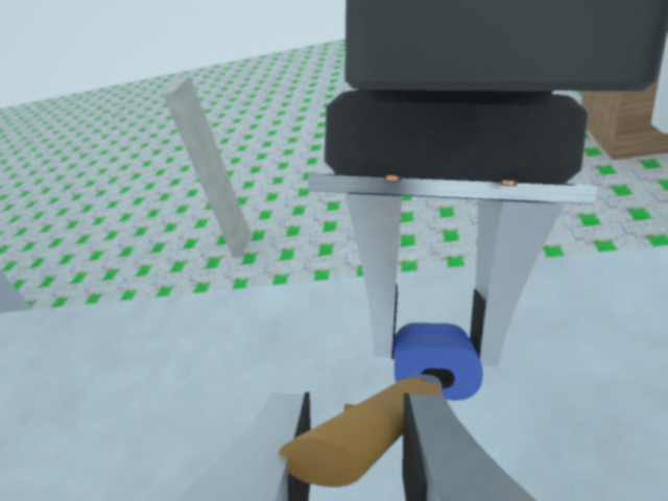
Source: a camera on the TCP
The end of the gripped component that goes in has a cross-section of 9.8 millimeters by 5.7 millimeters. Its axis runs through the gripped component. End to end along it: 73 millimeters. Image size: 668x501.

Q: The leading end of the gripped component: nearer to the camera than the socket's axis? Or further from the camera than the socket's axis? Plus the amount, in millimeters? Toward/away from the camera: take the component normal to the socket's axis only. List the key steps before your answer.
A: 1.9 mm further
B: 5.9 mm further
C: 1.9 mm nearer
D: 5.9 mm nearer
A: Tip at (423, 385), socket at (437, 378)
Gap along the axis ≈ 16.3 mm
Pushed straight in, it lands at (420, 362)
Its miss has a component of 18.6 px nearer to the camera
Scale that way ≈ 3.13 px/mm
Offset = 18.6 / 3.13 = 5.9 mm
=> D

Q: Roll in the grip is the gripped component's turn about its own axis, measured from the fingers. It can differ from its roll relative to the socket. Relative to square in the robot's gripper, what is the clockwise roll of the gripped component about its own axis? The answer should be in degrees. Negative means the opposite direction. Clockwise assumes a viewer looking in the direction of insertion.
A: 3

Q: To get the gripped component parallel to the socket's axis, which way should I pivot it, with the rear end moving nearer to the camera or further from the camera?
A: further

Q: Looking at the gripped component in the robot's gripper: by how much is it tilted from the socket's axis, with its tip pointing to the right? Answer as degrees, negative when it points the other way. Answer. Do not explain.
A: 11

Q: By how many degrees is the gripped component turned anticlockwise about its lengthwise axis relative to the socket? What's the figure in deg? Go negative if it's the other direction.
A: 0
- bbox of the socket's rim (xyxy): [419, 367, 454, 388]
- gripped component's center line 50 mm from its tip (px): (370, 424)
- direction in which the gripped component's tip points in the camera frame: [0.36, 0.13, 0.93]
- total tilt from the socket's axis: 21°
